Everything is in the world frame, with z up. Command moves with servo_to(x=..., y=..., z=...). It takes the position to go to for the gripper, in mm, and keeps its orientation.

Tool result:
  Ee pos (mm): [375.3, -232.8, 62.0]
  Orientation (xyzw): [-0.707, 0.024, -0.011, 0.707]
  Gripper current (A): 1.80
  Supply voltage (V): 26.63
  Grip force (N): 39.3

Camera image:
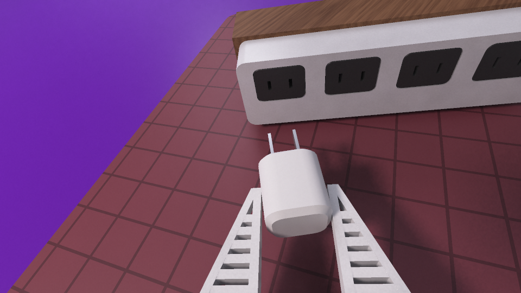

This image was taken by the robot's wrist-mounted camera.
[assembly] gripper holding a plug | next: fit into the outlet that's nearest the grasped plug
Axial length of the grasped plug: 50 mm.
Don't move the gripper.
servo_to(x=375.3, y=-232.8, z=62.0)
